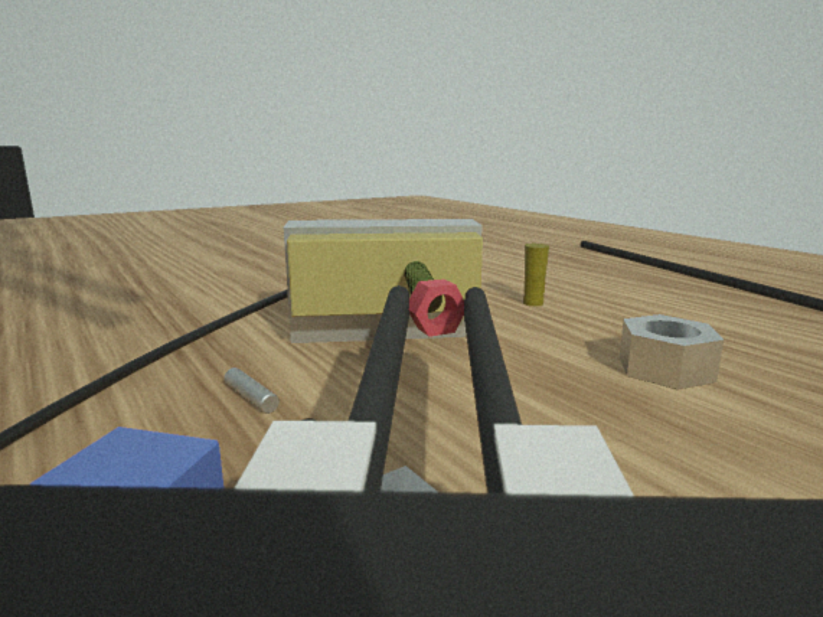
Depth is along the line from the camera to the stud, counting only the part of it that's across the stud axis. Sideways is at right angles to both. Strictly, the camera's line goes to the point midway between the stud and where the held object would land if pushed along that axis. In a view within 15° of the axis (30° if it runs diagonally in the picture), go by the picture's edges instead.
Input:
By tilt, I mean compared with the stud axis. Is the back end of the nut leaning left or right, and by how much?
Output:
Right, 17°
